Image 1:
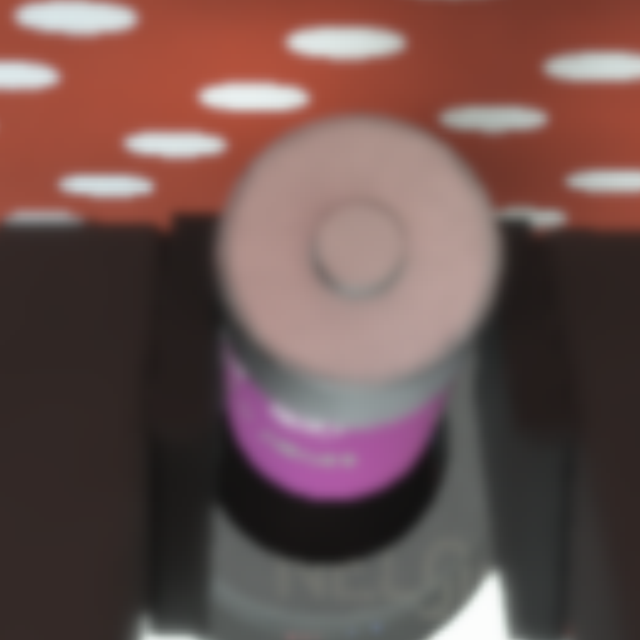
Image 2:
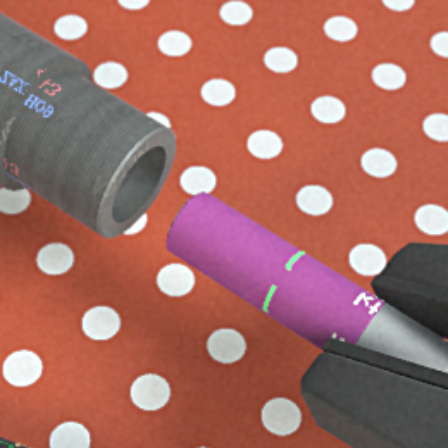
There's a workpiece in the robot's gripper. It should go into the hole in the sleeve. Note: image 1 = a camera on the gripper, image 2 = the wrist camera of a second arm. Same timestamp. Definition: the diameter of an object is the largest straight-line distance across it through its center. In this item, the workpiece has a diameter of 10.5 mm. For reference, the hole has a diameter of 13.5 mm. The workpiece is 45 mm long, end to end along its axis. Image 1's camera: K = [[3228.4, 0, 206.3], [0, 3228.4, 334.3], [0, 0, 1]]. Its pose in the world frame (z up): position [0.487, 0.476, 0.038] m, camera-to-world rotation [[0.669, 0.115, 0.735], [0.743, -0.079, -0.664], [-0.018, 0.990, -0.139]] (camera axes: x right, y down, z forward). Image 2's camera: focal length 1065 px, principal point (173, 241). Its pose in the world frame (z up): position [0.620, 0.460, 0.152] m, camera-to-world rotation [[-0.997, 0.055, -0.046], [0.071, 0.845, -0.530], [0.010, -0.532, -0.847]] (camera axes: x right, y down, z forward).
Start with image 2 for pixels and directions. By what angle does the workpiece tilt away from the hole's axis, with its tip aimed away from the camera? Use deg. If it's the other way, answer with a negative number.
0.1
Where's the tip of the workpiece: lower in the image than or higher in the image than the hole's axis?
Lower
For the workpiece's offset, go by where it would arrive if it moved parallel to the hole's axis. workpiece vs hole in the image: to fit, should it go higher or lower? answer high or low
high
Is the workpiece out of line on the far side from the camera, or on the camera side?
On the far side from the camera, 1 mm.
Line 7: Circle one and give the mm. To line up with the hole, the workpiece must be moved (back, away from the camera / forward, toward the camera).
Forward, toward the camera, 1 mm
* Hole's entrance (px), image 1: (324, 440)
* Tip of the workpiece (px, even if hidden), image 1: (332, 394)
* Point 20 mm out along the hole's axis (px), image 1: (331, 394)
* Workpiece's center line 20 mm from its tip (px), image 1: (342, 340)
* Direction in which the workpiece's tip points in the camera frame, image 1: [0.02, 0.14, 0.99]
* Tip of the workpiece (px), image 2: (185, 220)
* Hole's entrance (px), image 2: (139, 184)
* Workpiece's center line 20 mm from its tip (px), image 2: (296, 290)
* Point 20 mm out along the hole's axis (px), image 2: (247, 252)
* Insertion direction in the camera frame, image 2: [-0.80, -0.51, 0.31]
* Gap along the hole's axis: 9 mm
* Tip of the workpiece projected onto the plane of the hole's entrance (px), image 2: (138, 191)
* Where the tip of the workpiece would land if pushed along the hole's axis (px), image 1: (329, 414)
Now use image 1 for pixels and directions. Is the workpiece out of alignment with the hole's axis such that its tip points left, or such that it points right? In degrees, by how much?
0.1 degrees left
